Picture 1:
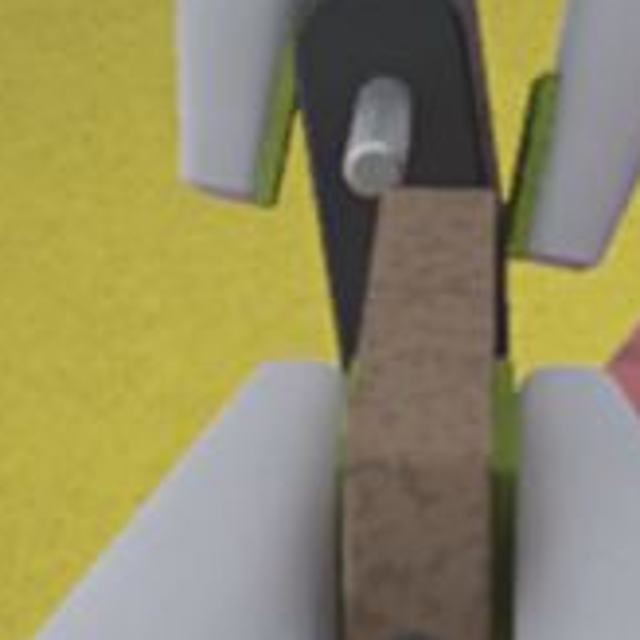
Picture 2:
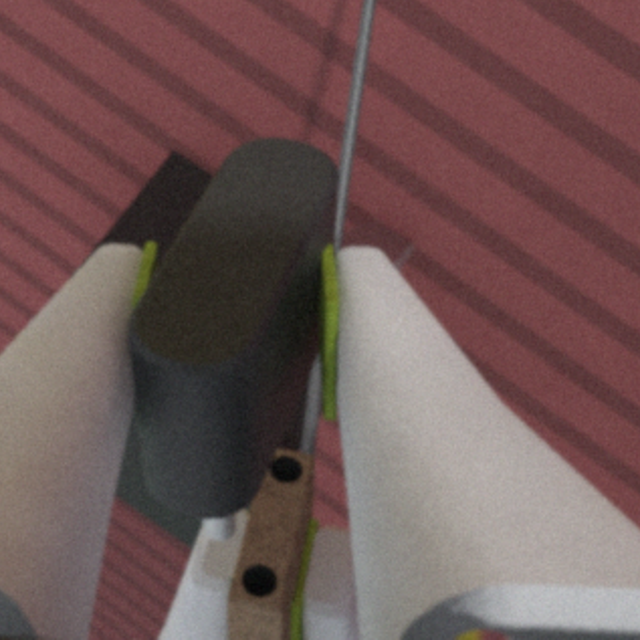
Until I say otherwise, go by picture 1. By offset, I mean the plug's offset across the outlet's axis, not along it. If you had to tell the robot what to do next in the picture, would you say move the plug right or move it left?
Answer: I'd say move it right.
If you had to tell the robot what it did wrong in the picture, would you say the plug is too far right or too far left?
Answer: I'd say it's too far left.
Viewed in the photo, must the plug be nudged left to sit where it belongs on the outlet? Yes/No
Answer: No
